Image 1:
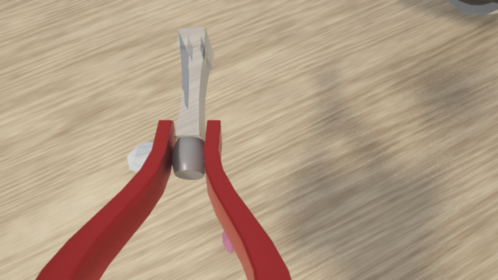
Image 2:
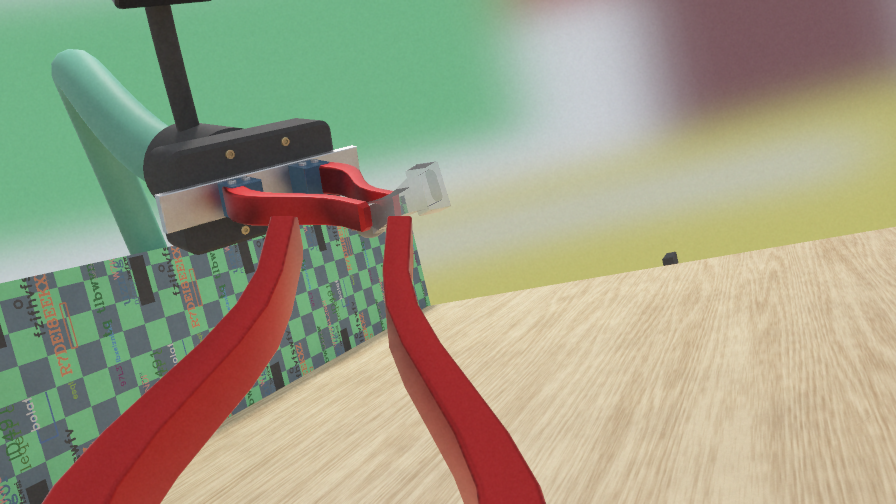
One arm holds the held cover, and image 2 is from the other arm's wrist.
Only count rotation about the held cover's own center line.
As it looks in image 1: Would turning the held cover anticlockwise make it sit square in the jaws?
No
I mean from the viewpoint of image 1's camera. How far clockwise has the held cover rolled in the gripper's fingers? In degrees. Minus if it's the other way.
-6
